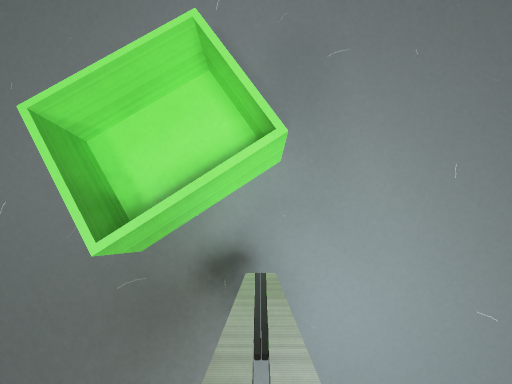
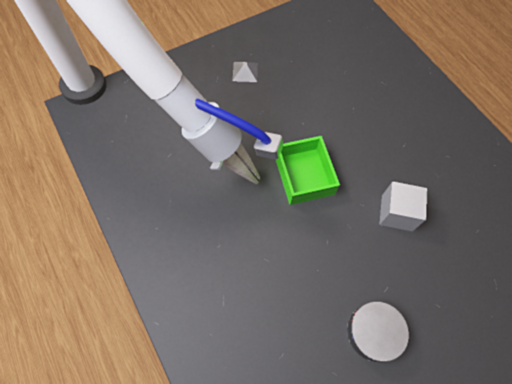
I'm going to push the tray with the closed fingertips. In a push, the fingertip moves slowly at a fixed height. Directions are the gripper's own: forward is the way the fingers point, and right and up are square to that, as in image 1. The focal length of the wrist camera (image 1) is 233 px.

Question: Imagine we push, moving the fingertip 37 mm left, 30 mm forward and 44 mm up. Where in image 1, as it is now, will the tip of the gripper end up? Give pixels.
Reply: [187, 168]

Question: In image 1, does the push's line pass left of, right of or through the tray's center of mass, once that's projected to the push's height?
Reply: Through it

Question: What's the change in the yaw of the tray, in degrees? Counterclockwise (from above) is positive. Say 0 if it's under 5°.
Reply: 0

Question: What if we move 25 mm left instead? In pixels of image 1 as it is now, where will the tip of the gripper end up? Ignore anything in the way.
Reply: [206, 275]

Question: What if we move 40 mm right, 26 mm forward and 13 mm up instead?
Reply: [333, 223]

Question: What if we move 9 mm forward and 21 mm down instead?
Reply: [260, 293]
